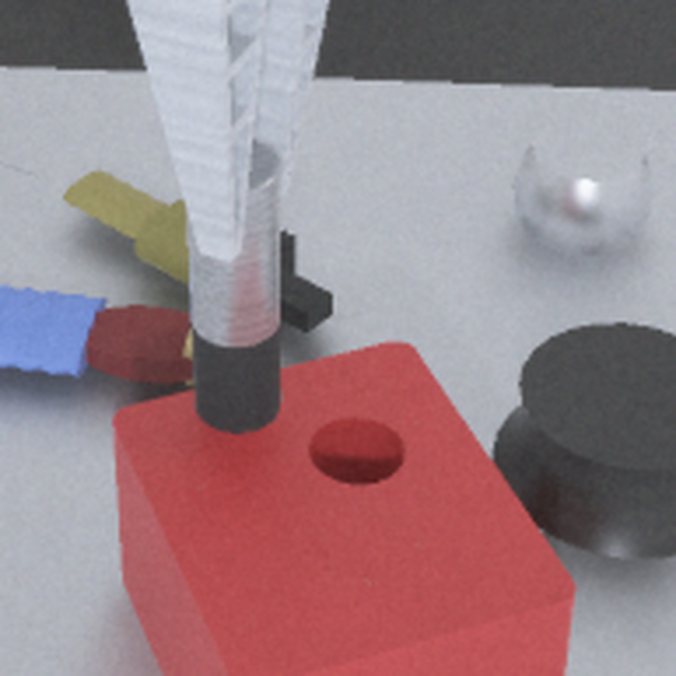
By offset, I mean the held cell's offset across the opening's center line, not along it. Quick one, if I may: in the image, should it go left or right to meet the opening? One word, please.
right
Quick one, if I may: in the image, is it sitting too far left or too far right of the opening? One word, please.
left
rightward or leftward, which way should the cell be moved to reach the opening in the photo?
rightward
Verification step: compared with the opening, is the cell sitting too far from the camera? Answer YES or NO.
YES
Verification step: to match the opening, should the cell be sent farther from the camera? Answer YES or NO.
NO
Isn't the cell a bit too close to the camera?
No
